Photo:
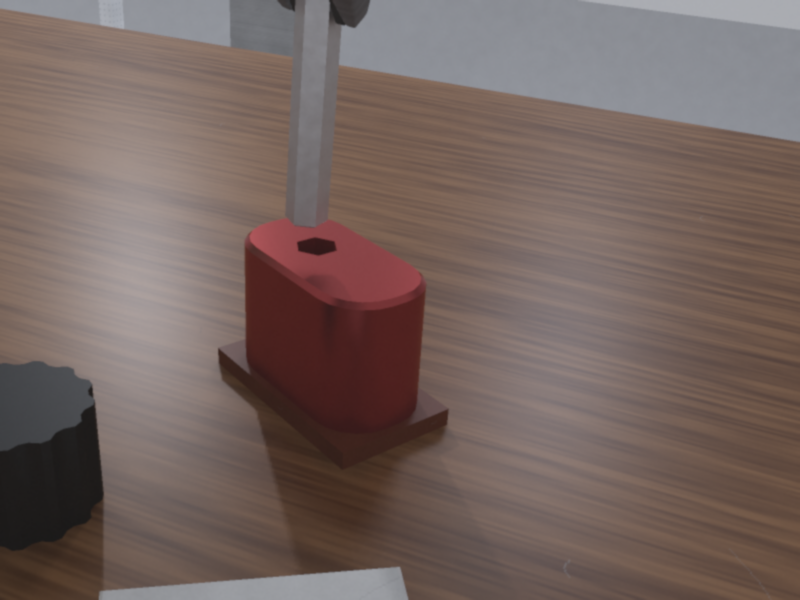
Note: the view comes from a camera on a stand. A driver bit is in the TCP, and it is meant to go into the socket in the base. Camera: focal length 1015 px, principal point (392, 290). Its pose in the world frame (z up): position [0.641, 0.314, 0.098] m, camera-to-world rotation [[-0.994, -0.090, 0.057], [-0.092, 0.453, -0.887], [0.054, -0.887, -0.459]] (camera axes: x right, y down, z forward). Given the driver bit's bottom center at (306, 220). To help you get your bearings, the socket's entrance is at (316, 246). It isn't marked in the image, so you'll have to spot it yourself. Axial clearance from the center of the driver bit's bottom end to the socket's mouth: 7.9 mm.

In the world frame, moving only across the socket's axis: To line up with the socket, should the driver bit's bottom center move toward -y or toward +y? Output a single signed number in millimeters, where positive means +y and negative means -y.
-3.3
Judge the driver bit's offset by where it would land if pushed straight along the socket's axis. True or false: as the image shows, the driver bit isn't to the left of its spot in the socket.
False
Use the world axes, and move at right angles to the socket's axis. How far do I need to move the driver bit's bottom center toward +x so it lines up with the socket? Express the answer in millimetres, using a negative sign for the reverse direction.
-2.1
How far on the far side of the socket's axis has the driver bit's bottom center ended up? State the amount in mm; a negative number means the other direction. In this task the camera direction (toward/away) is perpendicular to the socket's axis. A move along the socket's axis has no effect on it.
-2.9
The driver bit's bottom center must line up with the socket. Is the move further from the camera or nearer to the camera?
further
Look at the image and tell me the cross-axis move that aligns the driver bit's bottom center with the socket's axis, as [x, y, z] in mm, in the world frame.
[-2.1, -3.3, 0.0]
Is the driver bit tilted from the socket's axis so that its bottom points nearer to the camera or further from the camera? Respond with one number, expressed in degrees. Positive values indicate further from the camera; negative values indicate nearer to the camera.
3
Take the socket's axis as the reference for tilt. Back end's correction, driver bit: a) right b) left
b
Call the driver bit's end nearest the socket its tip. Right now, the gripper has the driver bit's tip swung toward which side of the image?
Left
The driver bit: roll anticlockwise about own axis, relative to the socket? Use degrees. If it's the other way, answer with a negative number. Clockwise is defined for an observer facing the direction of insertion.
20
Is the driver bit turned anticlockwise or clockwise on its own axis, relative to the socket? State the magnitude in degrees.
20 degrees anticlockwise
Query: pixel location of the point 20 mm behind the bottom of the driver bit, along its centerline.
(311, 138)
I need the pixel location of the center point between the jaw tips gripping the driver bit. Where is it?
(325, 12)
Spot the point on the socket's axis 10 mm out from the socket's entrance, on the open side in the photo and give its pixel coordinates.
(317, 207)
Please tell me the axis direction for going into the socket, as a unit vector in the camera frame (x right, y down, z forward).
[-0.05, 0.89, 0.46]
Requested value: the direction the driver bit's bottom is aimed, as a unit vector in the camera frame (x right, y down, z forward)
[-0.10, 0.86, 0.50]
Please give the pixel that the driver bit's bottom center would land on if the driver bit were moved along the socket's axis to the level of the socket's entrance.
(305, 251)
